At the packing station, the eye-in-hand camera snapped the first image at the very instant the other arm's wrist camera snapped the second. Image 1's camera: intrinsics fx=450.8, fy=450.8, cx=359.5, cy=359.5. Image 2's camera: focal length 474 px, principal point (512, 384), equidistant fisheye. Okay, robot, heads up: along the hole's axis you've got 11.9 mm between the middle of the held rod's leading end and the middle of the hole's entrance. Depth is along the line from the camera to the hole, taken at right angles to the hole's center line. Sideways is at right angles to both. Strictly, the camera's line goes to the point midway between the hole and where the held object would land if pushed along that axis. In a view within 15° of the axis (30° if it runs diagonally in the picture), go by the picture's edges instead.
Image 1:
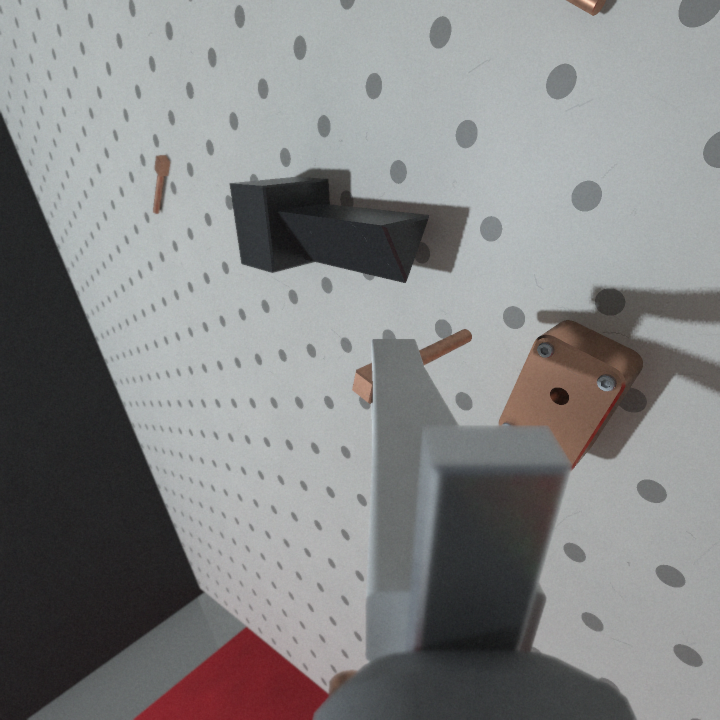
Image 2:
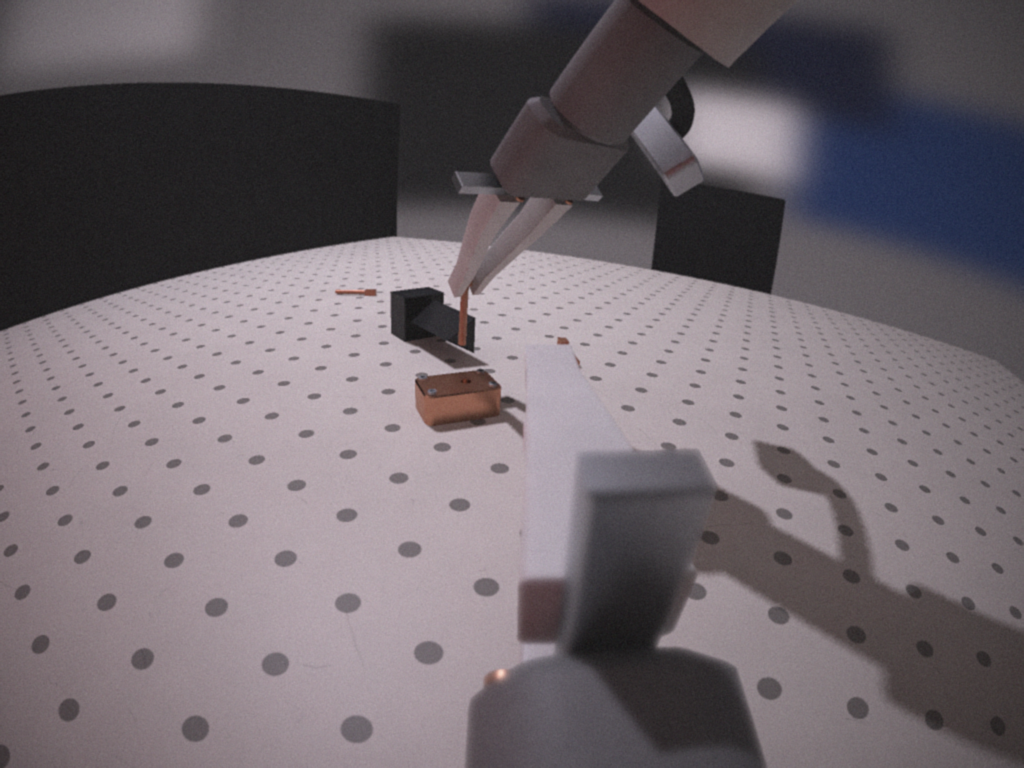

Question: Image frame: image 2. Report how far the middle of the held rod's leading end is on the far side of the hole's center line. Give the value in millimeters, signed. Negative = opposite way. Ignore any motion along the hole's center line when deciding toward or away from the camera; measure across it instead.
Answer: 39.0
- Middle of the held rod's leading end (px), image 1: (466, 335)
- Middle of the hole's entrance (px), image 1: (559, 396)
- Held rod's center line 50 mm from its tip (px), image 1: (379, 378)
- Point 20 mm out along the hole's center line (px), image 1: (534, 418)
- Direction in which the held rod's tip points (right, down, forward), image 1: [0.70, -0.31, 0.64]
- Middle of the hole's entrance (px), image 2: (465, 381)
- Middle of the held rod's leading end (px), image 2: (461, 344)
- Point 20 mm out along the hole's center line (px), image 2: (466, 352)
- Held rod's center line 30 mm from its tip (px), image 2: (464, 303)
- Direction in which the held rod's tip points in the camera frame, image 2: [-0.08, 0.92, 0.38]
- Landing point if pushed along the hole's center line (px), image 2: (461, 359)
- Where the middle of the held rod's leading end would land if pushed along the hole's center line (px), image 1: (482, 326)
